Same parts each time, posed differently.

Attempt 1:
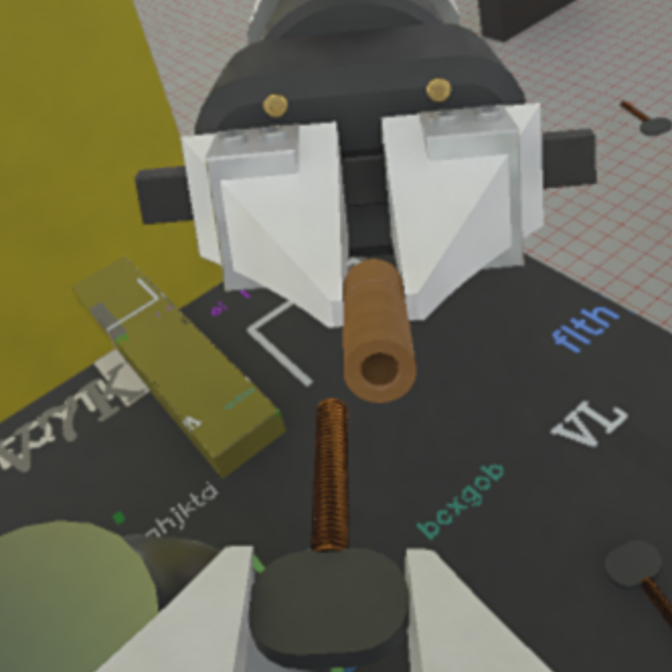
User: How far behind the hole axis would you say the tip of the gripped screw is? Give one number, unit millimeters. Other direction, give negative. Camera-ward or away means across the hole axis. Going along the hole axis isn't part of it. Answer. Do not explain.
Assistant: 1.0

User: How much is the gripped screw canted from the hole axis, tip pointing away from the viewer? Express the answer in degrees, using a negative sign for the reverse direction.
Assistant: -7

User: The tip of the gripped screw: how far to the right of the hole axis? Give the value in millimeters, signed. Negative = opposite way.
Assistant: -6.2
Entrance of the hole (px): [379, 371]

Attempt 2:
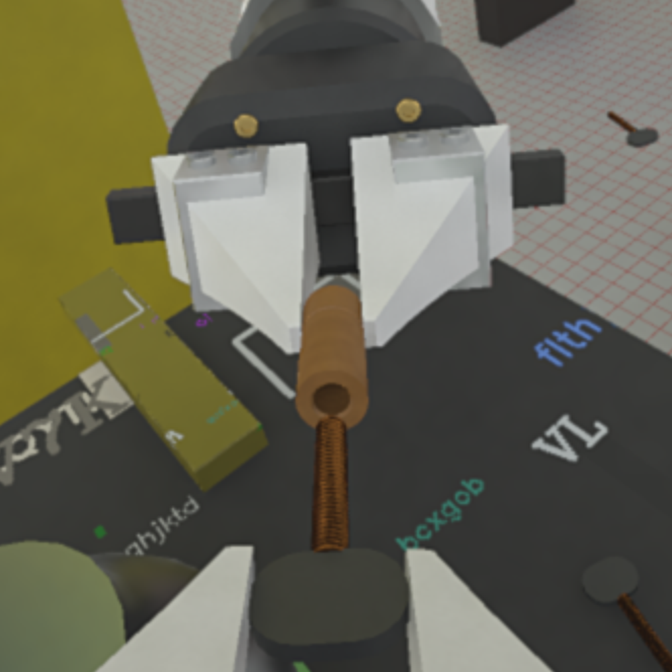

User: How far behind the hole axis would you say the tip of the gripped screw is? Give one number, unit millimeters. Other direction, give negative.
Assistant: 0.0

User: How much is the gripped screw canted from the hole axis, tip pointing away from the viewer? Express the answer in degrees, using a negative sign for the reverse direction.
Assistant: 0

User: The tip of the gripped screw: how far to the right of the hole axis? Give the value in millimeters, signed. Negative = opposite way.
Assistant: 0.0
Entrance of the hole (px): [331, 401]

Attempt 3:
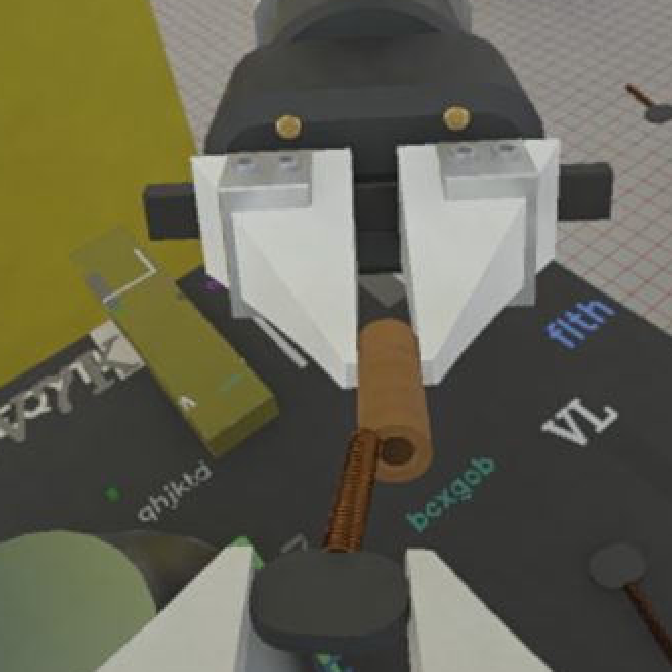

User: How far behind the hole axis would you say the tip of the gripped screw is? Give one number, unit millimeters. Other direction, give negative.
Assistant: -4.3

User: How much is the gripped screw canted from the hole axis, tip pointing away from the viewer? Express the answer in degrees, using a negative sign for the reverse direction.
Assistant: 10

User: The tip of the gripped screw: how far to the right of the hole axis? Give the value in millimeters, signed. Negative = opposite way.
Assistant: -3.7
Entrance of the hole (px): [396, 453]

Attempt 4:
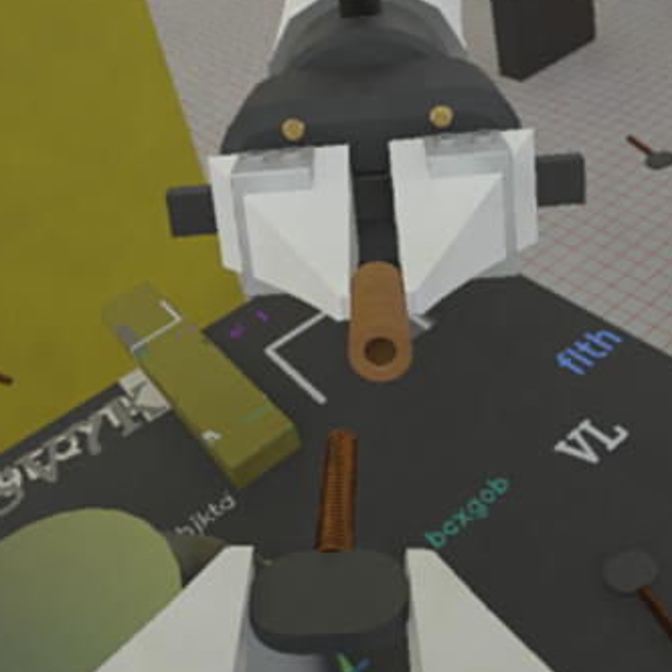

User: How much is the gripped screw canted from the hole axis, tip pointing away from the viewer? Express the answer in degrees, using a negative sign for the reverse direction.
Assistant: 3

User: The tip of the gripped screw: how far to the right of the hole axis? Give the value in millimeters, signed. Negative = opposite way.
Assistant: -5.2
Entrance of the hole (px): [380, 353]

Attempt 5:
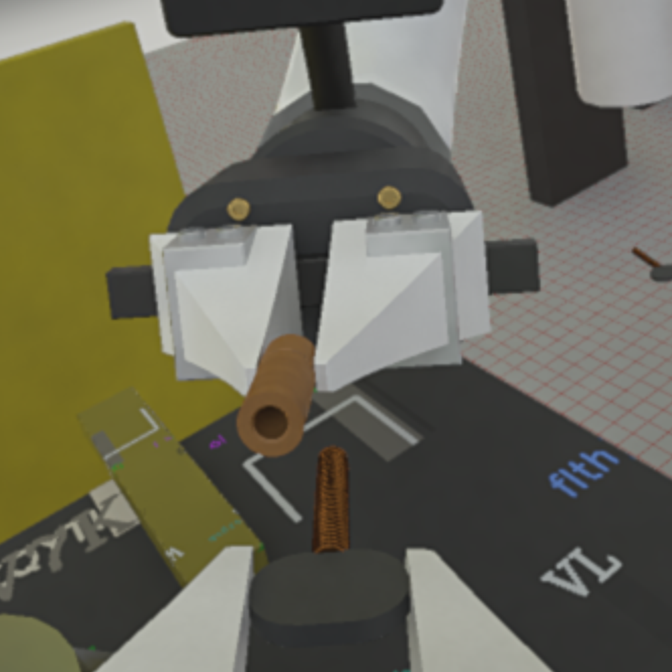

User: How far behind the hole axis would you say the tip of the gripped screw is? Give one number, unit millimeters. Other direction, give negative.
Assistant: -2.9

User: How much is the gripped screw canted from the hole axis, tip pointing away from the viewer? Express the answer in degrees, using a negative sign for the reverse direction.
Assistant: 1

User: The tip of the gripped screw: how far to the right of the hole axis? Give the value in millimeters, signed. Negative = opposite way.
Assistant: 9.1
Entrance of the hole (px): [270, 424]

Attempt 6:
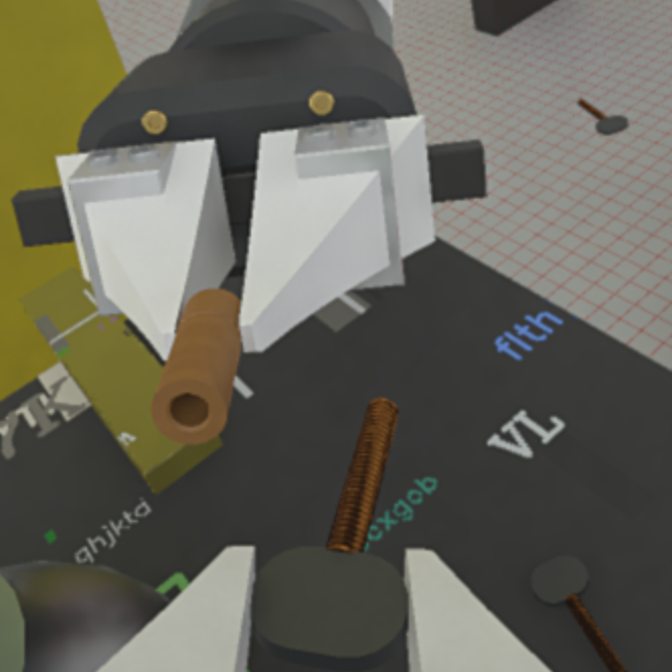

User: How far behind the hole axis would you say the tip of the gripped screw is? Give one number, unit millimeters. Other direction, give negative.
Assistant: -3.5

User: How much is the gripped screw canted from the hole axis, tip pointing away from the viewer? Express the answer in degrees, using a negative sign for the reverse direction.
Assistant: -9

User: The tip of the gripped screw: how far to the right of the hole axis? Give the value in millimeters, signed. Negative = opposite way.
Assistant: 23.6
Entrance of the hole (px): [189, 412]

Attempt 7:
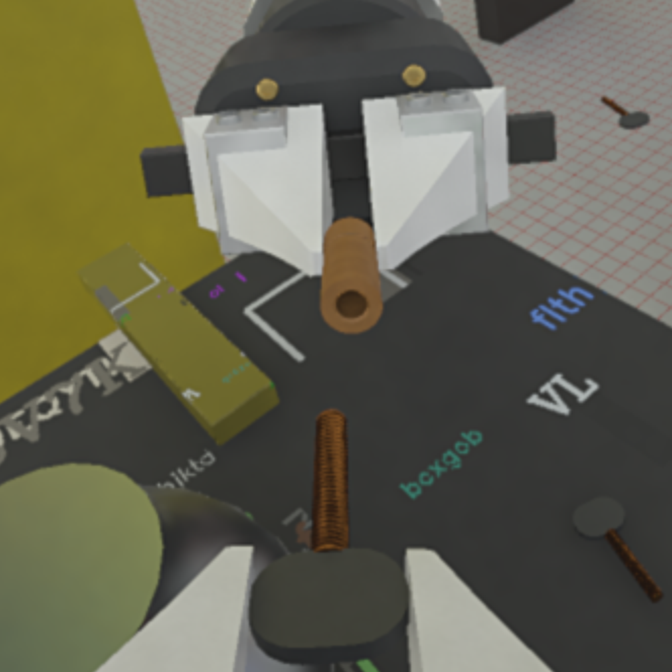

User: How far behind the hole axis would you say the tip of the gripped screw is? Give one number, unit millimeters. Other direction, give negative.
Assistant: 1.7

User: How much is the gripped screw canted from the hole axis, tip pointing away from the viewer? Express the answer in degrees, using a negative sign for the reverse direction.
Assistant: -2

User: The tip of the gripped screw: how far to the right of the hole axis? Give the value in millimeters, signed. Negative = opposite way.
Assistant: -2.8
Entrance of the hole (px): [351, 306]
